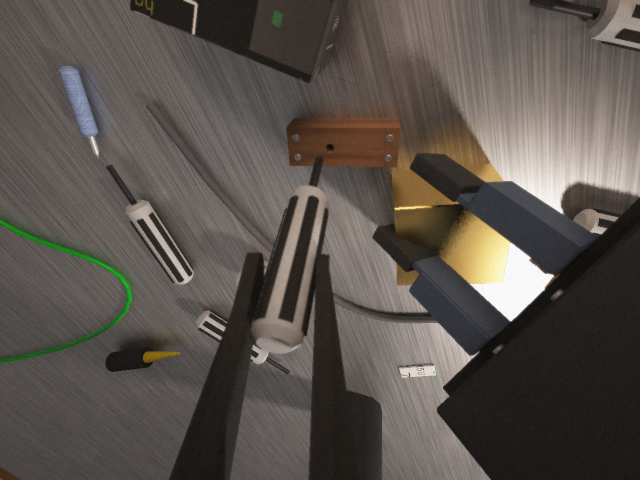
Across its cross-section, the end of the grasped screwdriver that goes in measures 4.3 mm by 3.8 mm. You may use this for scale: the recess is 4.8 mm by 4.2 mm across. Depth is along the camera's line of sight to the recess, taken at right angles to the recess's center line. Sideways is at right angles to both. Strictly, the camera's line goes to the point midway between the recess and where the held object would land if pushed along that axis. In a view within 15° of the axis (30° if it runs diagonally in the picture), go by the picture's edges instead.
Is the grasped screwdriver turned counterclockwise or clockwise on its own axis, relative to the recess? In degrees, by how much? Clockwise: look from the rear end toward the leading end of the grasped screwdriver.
Can't tell exactly from this view: somewhere between 26.0° clockwise and 6.0° counterclockwise. A closer look or another angle would help.

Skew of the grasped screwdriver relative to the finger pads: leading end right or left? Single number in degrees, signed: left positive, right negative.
-6.9

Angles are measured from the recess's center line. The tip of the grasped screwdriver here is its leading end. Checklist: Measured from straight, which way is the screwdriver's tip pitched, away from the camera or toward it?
The tip is pitched 13.1° toward the camera.

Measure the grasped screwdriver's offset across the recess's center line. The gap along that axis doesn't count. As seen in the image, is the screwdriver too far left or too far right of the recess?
Too far left

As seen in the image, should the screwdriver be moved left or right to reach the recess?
Right
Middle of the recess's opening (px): [329, 148]
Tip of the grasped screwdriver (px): [319, 159]
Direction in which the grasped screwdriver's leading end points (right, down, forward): [0.13, -0.74, 0.66]
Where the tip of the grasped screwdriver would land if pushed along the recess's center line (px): [324, 147]
